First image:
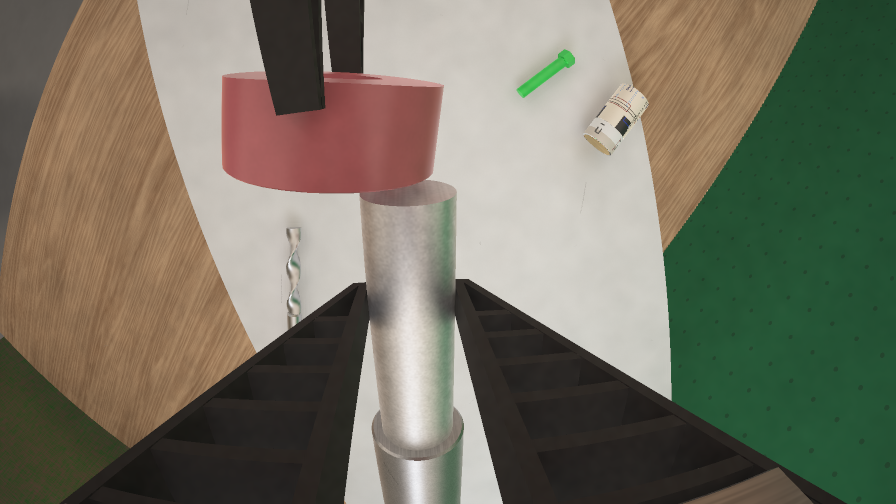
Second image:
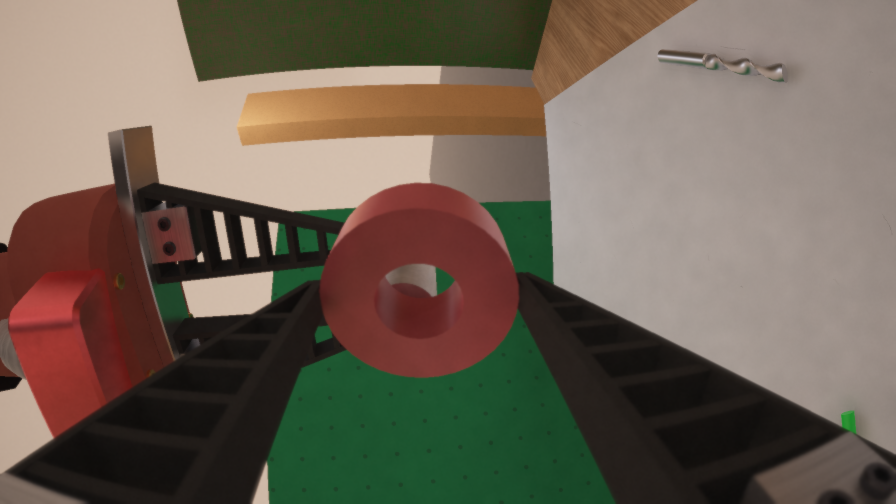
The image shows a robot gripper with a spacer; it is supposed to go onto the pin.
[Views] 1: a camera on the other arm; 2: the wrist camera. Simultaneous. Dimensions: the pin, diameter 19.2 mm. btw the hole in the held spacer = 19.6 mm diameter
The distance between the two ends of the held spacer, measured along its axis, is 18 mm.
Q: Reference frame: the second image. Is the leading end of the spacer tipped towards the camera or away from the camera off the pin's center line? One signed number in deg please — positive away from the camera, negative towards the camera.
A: -7
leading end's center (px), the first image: (328, 161)
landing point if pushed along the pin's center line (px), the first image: (330, 186)
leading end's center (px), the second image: (420, 265)
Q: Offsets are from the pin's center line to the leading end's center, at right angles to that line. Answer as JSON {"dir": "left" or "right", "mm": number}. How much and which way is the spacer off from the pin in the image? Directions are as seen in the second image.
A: {"dir": "right", "mm": 3.6}
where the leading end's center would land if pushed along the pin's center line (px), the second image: (421, 258)
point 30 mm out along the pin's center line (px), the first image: (405, 36)
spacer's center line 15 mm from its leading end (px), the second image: (419, 296)
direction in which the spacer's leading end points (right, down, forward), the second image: [-0.03, -0.44, 0.90]
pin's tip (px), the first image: (408, 191)
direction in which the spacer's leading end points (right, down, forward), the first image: [-0.13, 0.90, 0.42]
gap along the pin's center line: 0.55 cm
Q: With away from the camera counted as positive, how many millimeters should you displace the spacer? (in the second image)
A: 17.1 mm
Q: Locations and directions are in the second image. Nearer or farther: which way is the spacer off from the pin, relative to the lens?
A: Nearer
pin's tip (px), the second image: (403, 314)
